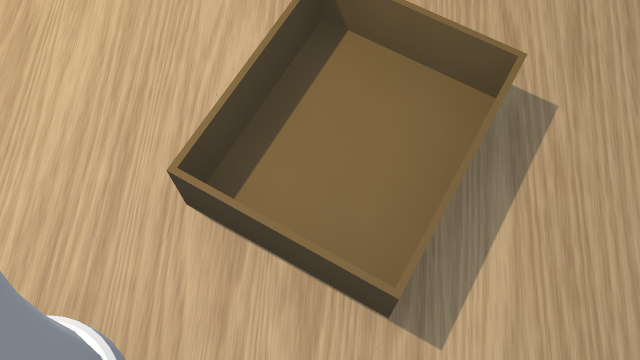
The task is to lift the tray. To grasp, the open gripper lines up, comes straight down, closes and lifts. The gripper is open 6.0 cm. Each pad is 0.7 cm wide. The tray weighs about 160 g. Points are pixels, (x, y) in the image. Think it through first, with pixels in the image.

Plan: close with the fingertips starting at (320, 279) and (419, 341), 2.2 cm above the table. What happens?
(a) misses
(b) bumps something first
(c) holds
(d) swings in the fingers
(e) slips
Way in: a finger hits the tray at (311, 250).
Answer: b
